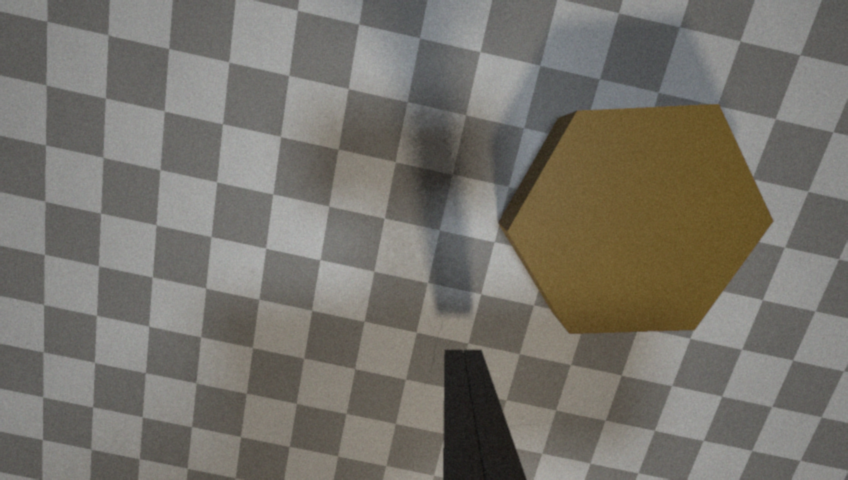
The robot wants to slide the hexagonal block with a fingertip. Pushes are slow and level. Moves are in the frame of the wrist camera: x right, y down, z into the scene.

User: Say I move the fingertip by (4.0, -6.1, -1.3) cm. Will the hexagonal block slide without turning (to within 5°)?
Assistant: No.
